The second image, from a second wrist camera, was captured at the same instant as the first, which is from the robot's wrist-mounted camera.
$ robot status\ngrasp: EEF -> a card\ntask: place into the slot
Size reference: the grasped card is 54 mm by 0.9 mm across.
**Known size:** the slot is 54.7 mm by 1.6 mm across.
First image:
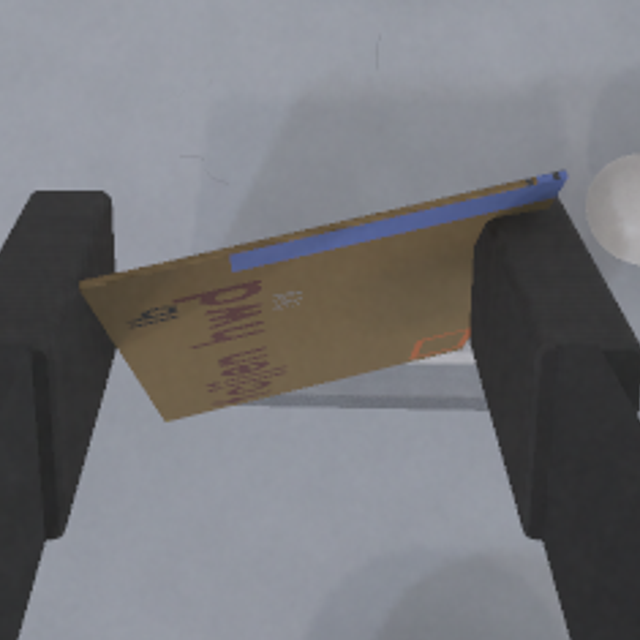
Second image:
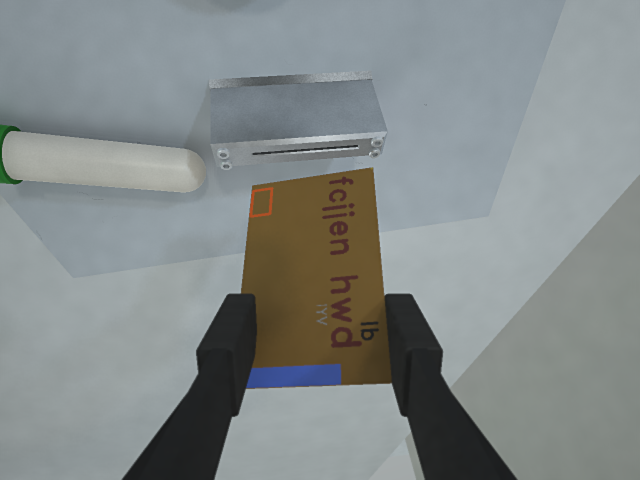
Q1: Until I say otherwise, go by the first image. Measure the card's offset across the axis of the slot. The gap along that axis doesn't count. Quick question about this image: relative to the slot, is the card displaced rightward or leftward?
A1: It's displaced rightward.

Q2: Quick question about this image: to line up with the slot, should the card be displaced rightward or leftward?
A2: It should be displaced leftward.

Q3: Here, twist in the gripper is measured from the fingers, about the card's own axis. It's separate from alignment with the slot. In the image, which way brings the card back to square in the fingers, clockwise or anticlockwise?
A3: clockwise

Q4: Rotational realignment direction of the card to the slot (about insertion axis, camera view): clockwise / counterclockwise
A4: clockwise

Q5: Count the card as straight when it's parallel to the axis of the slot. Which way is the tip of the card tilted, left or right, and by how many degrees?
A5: Left, 8.0 degrees

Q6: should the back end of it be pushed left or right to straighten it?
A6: left

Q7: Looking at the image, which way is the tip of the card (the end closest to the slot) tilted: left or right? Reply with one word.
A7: left

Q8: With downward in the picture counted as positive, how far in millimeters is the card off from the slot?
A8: +17.8 mm

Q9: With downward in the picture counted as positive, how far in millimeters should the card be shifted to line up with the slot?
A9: -17.8 mm

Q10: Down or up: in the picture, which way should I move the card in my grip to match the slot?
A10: up
